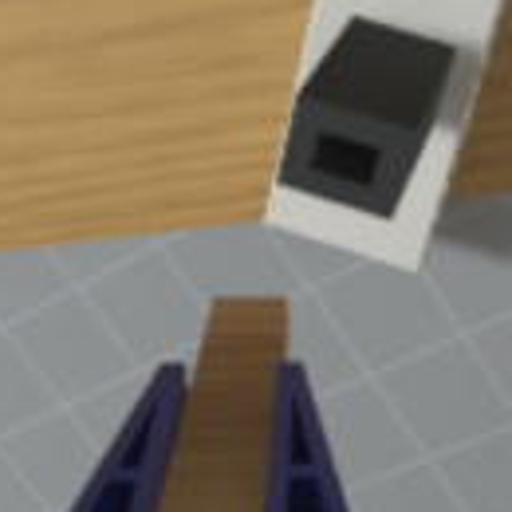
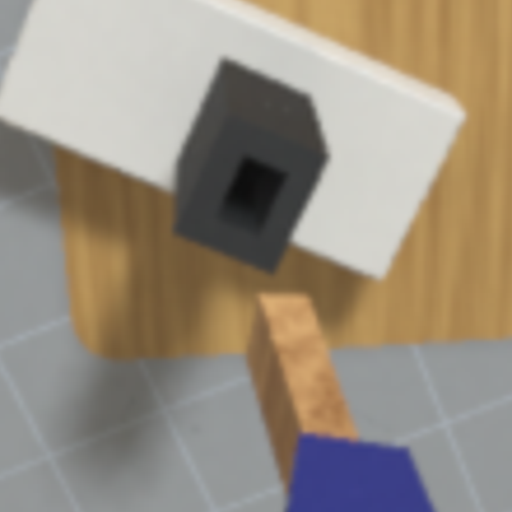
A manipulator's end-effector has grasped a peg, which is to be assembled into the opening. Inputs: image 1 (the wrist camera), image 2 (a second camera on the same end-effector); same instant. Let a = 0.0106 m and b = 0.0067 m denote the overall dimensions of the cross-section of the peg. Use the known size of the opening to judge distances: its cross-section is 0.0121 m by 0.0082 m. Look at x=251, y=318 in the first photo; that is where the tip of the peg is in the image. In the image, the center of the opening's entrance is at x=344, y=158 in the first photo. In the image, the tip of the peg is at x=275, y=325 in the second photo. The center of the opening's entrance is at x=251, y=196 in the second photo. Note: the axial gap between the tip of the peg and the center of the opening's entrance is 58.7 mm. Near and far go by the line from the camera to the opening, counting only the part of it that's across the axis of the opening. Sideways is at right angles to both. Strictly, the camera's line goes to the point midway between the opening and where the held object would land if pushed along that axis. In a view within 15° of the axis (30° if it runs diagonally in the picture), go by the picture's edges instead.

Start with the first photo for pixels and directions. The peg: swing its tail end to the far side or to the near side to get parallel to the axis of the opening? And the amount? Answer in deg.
16° to the far side
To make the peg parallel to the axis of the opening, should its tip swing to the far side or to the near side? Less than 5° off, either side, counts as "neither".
Near side
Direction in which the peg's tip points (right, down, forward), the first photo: [-0.01, -0.29, 0.96]
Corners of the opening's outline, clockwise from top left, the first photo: x=317, y=128, x=381, y=149, x=370, y=188, x=308, y=168
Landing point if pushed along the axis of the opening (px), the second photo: x=258, y=199
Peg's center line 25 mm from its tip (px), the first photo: x=239, y=388
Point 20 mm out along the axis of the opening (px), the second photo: x=255, y=232
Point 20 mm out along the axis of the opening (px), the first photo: x=316, y=207
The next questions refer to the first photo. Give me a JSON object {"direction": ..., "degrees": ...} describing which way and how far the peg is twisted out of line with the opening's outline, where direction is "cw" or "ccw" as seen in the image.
{"direction": "ccw", "degrees": 16}
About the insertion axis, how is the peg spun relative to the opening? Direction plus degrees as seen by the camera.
CCW 16°
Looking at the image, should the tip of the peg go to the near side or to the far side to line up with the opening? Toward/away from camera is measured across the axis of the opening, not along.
Far side
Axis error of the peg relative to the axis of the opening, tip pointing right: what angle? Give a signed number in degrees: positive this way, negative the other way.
-7
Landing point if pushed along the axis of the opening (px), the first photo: x=346, y=152
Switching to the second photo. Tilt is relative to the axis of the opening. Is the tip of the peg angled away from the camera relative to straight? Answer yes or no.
no
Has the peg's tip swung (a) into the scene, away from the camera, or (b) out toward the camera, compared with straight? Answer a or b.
b
